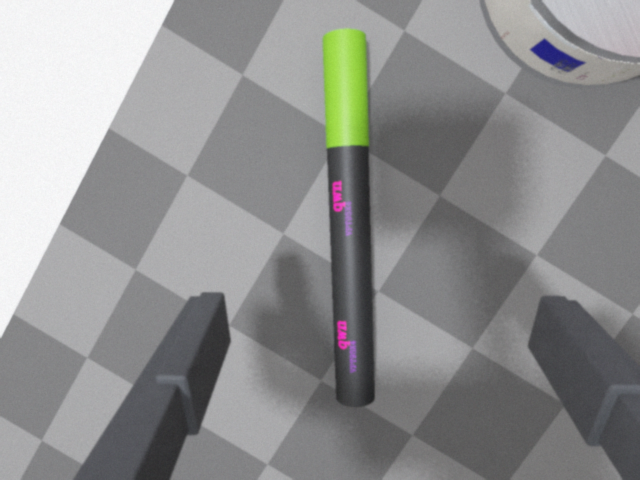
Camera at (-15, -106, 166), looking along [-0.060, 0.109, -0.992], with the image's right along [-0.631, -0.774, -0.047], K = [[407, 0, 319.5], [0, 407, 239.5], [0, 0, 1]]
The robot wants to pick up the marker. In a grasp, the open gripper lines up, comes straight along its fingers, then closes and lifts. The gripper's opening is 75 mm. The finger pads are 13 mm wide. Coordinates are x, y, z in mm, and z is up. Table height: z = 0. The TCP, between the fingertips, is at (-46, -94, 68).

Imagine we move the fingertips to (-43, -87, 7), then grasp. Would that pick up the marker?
Yes.

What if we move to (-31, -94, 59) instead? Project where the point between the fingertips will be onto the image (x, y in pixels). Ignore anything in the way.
(340, 267)

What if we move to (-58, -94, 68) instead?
(409, 357)
